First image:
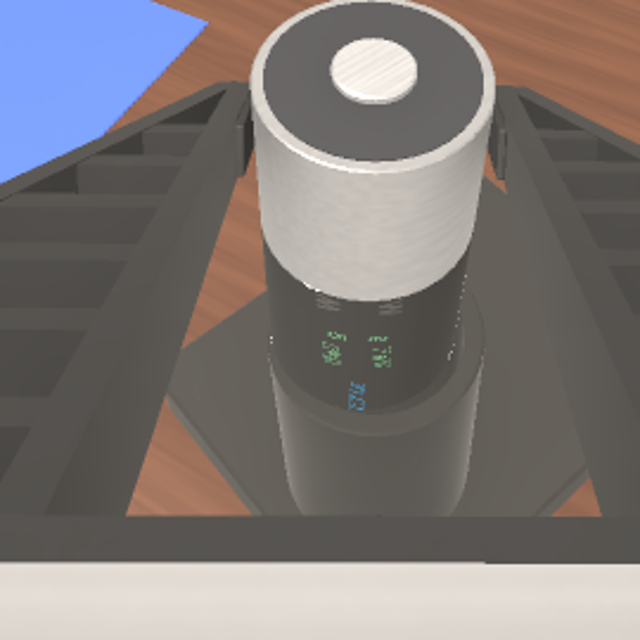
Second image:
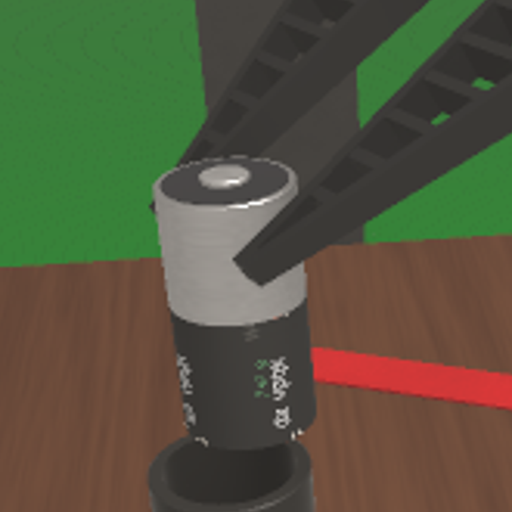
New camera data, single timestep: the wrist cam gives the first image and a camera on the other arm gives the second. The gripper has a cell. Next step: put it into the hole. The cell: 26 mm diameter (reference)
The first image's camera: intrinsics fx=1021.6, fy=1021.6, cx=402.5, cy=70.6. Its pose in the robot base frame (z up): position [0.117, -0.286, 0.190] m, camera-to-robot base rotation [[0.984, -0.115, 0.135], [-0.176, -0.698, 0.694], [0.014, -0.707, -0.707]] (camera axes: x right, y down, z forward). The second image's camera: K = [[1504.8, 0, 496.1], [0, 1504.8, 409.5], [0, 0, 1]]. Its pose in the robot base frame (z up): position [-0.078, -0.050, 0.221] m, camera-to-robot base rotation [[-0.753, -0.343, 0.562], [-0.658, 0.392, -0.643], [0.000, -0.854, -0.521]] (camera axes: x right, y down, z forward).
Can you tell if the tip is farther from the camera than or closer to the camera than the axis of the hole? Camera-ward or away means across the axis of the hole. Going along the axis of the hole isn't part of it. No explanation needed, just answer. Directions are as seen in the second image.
farther
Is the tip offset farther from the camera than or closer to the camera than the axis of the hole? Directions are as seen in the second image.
farther
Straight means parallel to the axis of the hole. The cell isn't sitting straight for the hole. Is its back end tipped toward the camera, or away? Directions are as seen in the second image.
Away
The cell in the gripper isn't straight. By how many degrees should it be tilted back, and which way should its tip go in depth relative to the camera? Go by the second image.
2°, tip away from the camera
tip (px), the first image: (363, 324)
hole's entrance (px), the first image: (376, 331)
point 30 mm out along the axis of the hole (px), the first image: (375, 210)
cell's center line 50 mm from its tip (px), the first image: (374, 75)
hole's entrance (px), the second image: (229, 466)
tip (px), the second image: (251, 417)
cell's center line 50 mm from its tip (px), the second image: (224, 180)
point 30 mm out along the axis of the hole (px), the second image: (215, 336)
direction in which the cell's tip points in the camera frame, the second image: [0.02, 0.87, 0.49]
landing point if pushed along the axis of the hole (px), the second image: (256, 461)
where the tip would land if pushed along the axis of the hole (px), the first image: (364, 361)
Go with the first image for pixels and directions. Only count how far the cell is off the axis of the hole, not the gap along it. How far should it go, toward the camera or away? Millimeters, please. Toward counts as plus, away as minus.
-5.0 mm
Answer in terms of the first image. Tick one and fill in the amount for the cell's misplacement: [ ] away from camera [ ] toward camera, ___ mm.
Toward camera, 5.0 mm
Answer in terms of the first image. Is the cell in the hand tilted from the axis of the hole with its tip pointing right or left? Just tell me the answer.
left
